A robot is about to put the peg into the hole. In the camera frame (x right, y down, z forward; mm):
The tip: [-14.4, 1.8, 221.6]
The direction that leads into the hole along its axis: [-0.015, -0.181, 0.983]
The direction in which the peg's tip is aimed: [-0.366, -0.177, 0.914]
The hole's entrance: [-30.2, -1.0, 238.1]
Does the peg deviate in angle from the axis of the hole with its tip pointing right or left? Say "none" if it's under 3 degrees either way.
Left
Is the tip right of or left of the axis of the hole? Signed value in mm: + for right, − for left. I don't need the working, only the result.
+15.6
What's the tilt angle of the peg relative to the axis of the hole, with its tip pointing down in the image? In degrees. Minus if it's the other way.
-1
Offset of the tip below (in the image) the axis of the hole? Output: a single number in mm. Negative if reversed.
-0.3
